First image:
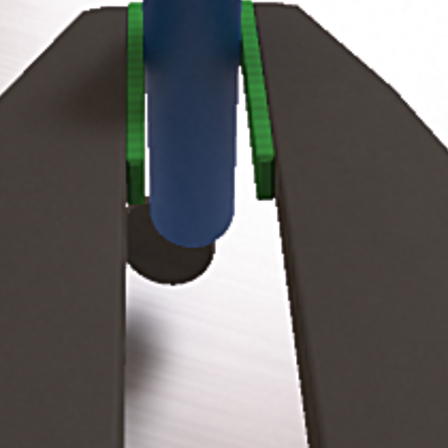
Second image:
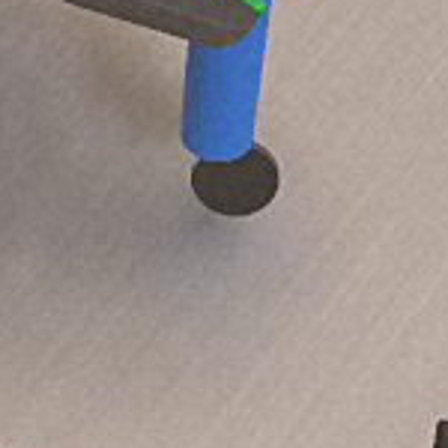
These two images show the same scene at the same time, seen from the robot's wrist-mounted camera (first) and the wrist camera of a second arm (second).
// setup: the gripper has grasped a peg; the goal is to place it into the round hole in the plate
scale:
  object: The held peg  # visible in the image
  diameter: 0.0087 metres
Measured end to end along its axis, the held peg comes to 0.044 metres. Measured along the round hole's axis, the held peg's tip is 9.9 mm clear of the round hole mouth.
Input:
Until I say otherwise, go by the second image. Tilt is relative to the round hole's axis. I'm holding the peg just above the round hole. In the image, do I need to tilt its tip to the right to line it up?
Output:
Yes
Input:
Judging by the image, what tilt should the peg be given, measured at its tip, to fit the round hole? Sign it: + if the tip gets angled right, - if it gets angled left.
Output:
3°
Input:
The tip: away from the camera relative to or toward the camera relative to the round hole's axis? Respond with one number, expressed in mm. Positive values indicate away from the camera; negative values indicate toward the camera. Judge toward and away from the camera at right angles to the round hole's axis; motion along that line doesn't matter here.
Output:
0.4
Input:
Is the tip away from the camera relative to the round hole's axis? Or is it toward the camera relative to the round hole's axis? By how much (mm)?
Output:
away, 0.4 mm
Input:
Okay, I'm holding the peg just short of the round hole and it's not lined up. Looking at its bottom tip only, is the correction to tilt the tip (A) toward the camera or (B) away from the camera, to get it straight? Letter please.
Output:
B
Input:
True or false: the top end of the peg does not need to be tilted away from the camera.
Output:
True
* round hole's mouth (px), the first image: (166, 238)
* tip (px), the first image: (192, 208)
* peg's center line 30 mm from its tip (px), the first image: (192, 31)
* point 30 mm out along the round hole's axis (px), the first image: (233, 71)
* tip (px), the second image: (216, 133)
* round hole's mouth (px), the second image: (235, 176)
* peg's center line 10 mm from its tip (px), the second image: (223, 75)
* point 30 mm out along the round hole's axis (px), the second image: (239, 47)
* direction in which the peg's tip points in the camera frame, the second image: [-0.01, 0.70, 0.71]
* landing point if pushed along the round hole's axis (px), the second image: (215, 173)
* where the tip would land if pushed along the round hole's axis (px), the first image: (171, 258)
